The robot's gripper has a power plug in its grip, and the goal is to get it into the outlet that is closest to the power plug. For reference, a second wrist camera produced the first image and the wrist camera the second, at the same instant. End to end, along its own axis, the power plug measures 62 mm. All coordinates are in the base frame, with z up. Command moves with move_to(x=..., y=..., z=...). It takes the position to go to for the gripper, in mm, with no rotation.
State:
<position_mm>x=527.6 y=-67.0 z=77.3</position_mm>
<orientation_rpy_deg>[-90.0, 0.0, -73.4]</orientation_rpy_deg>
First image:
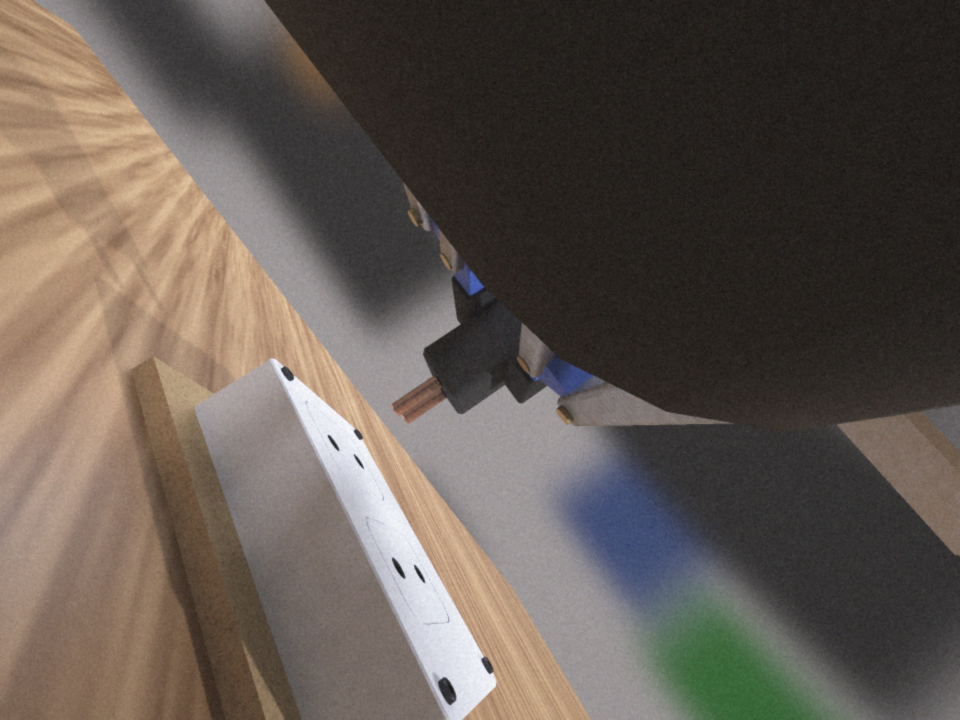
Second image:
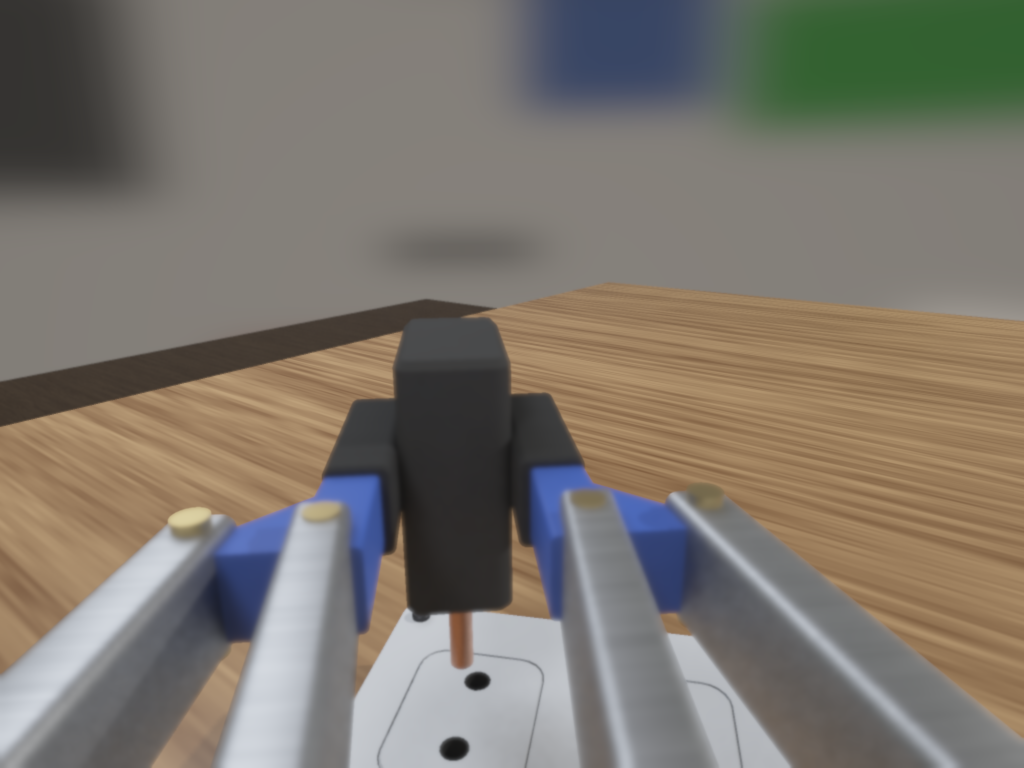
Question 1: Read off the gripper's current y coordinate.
-67.0 mm
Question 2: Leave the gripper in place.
move_to(x=527.6, y=-67.0, z=77.3)
